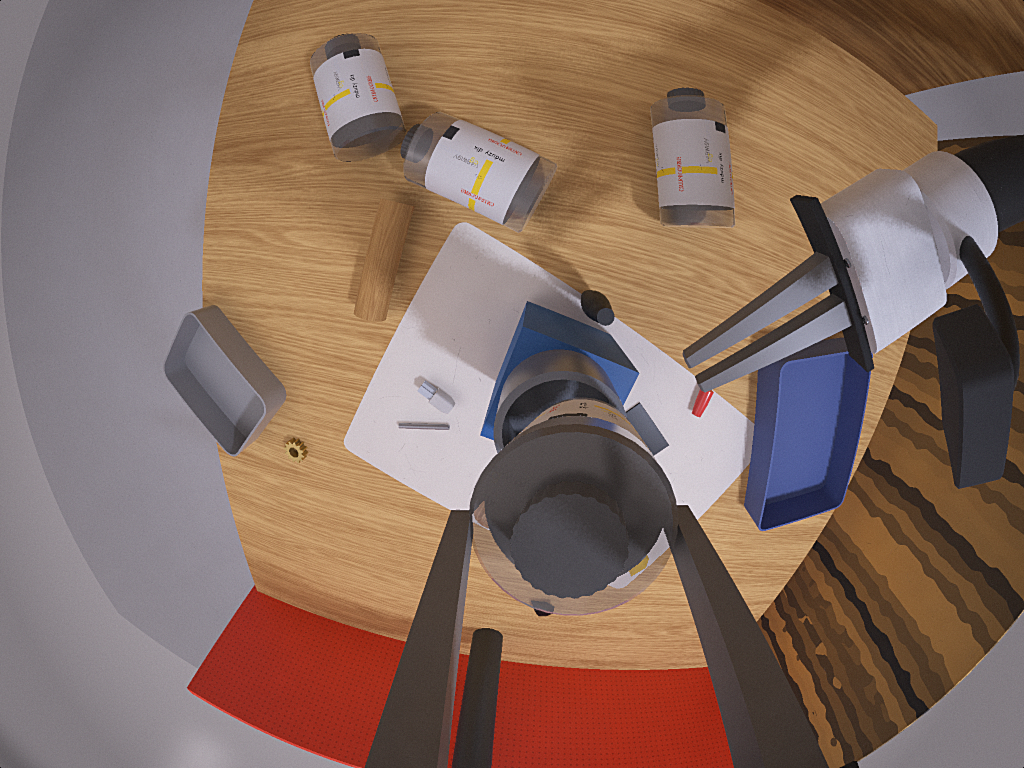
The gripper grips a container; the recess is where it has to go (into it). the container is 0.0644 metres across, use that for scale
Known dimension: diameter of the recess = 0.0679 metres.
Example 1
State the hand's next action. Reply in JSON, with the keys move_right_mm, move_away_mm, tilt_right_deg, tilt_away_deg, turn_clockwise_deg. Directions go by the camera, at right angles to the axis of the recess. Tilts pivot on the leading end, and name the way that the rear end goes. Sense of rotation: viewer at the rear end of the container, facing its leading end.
{"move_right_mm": -9.5, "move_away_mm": -8.1, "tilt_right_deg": 4, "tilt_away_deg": 19, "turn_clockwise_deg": 0}
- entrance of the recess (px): [561, 435]
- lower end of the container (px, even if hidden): [581, 455]
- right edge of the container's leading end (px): [635, 447]
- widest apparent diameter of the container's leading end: 108 px
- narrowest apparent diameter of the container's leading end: 105 px
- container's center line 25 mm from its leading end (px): [580, 466]
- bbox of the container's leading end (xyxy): [527, 400, 635, 506]
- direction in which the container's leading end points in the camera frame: [0.20, -0.04, 0.98]
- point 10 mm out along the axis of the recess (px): [562, 444]
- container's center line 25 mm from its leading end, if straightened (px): [586, 480]
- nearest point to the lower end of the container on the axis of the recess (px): [562, 445]
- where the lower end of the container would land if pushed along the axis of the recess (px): [579, 445]
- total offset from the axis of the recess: 12.5 mm
